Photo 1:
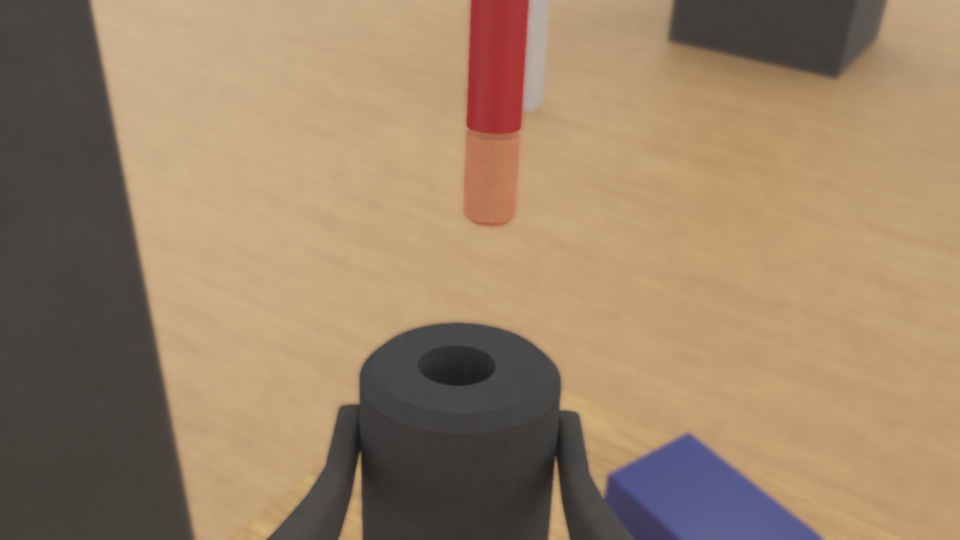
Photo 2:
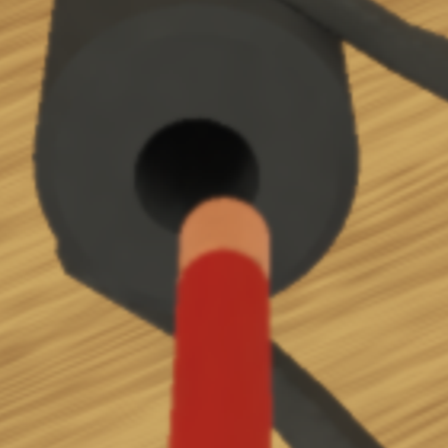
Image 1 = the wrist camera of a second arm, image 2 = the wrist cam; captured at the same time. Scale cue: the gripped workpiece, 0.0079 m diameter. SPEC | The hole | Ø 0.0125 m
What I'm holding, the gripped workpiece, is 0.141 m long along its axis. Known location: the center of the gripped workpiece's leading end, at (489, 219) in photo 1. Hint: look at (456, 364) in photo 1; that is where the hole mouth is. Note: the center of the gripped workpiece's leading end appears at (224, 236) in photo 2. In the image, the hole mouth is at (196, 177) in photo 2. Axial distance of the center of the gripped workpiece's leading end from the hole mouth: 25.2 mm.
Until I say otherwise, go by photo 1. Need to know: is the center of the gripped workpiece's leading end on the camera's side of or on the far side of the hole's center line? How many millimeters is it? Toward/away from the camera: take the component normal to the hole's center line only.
0.2 mm to the camera's side

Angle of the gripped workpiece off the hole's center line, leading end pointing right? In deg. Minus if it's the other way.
0

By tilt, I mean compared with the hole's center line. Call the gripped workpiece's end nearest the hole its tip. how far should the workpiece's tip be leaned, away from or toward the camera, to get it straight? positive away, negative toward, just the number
+2°

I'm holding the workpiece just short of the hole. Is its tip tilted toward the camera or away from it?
Toward the camera.

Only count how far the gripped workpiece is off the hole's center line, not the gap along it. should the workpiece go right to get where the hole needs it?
no

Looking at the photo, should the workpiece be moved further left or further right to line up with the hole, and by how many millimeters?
Further left, 4.1 mm
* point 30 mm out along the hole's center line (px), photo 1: (462, 187)
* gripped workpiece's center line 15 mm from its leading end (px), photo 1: (494, 120)
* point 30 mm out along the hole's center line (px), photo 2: (197, 290)
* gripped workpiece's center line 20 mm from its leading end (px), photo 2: (223, 316)
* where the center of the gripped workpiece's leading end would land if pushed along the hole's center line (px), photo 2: (221, 145)
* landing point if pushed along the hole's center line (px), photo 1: (482, 366)

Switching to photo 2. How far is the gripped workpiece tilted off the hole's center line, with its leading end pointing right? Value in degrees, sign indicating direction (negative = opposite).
+1

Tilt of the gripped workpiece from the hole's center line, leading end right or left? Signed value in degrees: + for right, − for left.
+1
